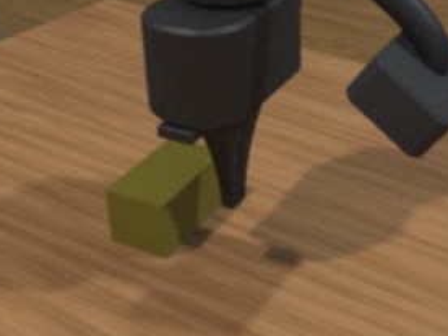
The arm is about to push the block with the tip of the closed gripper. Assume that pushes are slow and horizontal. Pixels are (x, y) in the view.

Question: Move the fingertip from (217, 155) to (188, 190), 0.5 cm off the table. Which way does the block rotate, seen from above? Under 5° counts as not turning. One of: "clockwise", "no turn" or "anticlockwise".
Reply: no turn
